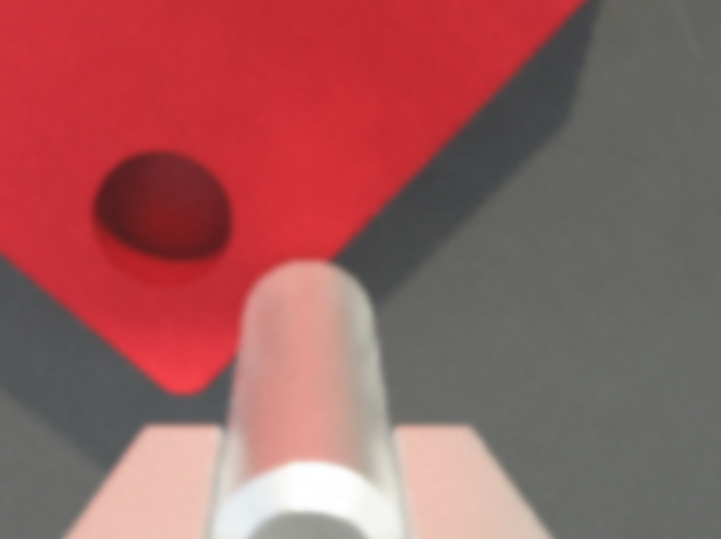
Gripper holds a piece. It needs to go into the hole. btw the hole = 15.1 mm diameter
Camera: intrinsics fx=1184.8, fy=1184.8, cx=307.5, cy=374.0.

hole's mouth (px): (162, 220)
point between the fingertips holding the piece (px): (308, 453)
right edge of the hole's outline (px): (232, 233)
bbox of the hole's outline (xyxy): [91, 150, 233, 287]
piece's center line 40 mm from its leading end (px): (308, 489)
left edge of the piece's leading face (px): (264, 308)
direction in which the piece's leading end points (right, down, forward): [0.00, -0.38, 0.92]
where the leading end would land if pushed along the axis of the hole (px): (308, 316)
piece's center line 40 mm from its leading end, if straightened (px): (308, 489)

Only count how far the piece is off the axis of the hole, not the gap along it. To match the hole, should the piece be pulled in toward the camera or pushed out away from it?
Pulled in

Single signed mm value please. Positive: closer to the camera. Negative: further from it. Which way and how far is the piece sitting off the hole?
-8

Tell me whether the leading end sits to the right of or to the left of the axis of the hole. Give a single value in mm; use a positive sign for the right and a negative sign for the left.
17

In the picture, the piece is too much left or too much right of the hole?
Too much right
